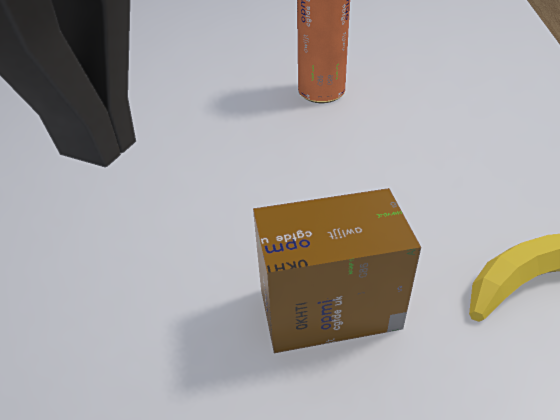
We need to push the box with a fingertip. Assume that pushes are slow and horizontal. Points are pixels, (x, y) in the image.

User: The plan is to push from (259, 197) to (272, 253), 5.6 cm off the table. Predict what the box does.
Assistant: It slides, and turns counterclockwise by about 30° (seen from above).
